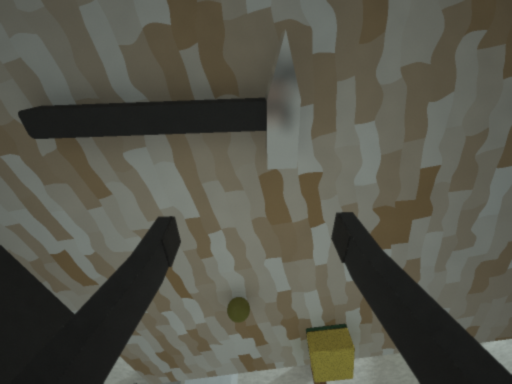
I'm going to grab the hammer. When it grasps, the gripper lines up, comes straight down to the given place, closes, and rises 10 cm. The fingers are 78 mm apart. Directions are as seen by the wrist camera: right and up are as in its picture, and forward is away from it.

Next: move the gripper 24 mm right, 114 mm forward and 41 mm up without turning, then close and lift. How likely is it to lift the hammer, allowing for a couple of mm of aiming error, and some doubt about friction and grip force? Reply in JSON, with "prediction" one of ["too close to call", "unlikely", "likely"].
{"prediction": "too close to call"}

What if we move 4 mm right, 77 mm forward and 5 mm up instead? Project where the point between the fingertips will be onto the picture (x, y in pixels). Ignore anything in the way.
(260, 207)

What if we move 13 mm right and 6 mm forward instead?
(279, 225)

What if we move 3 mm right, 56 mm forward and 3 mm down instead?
(260, 219)

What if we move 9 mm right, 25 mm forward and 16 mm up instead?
(271, 195)
